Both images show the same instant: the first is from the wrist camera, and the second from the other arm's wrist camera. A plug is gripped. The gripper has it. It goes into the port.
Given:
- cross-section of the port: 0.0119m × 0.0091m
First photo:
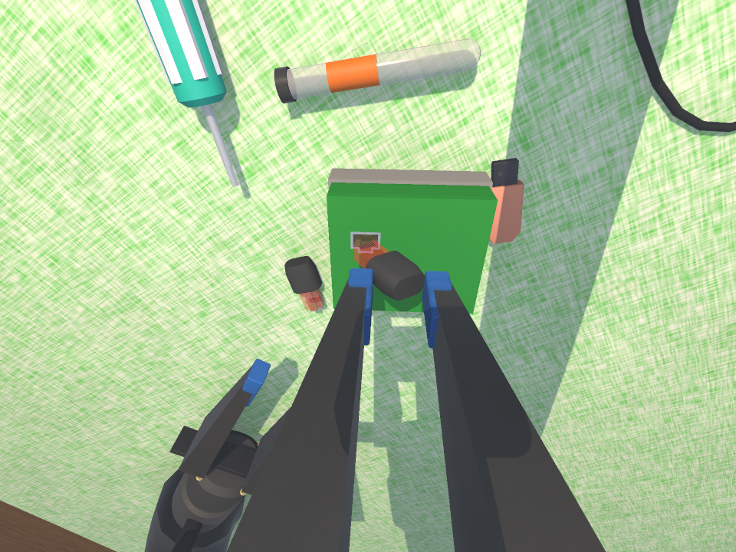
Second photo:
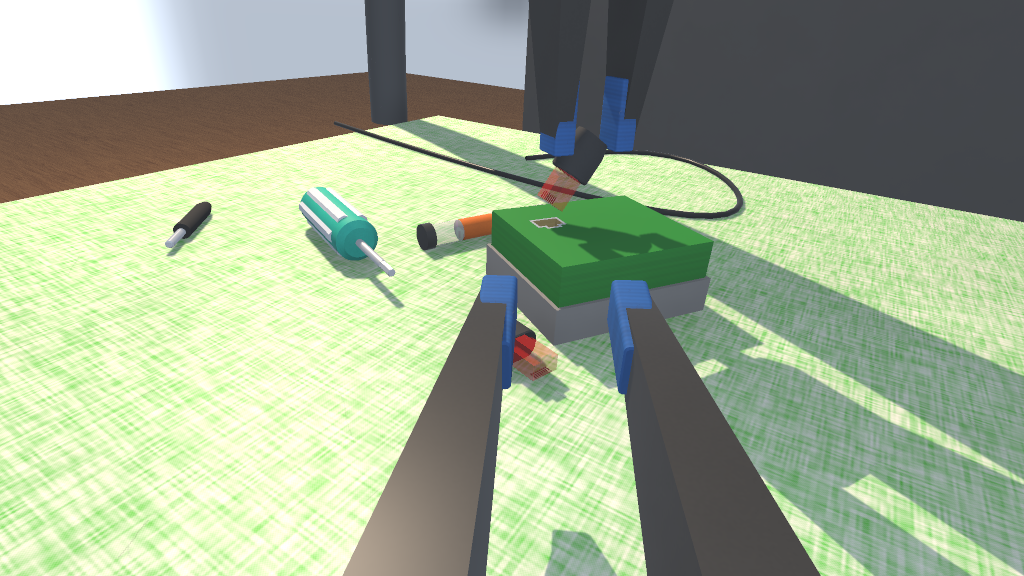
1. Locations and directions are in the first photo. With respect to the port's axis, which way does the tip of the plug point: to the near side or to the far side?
far side
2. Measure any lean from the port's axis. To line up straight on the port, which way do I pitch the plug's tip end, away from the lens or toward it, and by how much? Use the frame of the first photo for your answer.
Toward the lens, 4.4°
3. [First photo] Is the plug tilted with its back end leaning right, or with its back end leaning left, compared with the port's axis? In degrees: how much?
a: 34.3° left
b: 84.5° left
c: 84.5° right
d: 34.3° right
d
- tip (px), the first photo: (364, 250)
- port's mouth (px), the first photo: (365, 240)
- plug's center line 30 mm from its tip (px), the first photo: (403, 281)
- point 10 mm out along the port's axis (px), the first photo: (364, 251)
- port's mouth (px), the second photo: (547, 222)
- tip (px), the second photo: (549, 203)
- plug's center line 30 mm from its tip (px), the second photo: (587, 145)
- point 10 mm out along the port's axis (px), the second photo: (549, 200)
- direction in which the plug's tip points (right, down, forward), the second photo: [-0.55, 0.83, 0.14]
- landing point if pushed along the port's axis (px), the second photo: (547, 222)
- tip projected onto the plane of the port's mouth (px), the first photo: (365, 240)
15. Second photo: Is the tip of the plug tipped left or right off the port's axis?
left
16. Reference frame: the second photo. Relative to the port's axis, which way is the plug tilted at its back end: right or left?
right
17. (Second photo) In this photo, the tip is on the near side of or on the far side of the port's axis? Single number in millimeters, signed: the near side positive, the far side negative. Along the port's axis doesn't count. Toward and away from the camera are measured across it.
0.0
